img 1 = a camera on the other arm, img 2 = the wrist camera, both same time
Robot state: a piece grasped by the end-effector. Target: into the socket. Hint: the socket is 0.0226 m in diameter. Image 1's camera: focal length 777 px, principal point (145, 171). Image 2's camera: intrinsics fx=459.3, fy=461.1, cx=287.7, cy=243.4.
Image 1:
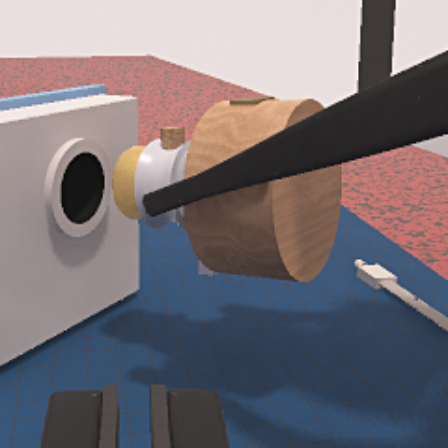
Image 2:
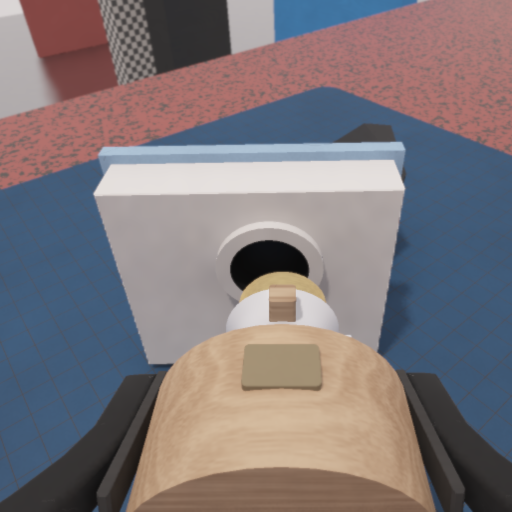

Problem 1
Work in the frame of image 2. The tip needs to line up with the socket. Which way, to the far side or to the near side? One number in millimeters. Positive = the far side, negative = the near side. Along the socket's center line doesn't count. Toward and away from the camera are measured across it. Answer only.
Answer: 3
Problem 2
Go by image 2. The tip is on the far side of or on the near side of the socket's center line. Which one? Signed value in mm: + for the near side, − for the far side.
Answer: 3
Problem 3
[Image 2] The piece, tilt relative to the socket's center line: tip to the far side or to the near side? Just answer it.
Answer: far side
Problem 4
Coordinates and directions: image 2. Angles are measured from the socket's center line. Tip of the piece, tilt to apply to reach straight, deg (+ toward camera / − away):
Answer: 5°
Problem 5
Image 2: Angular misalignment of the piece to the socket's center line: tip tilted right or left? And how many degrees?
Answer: 0°
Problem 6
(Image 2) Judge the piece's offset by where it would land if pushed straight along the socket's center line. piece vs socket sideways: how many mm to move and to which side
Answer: 4 mm, left
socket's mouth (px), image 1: (83, 188)
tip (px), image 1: (132, 182)
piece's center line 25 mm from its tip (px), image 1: (204, 185)
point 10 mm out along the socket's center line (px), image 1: (109, 192)
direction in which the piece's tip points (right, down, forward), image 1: [-0.83, -0.03, 0.55]
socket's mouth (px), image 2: (269, 271)
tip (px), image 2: (282, 304)
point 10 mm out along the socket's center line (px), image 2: (268, 296)
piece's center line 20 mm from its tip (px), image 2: (282, 366)
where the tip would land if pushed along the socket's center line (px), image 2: (282, 263)
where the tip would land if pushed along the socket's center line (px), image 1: (90, 176)
